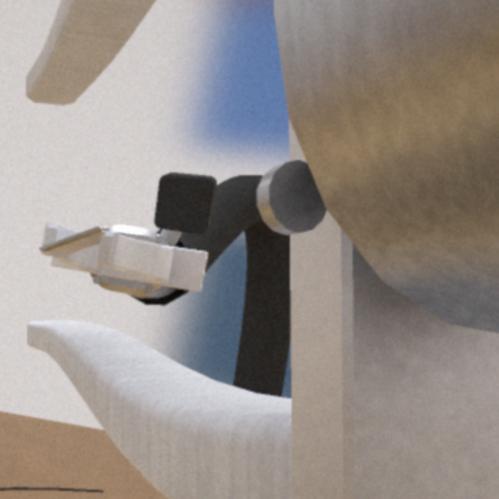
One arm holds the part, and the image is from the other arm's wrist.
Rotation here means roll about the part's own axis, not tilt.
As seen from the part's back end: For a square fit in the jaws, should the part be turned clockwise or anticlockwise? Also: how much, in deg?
29 degrees anticlockwise
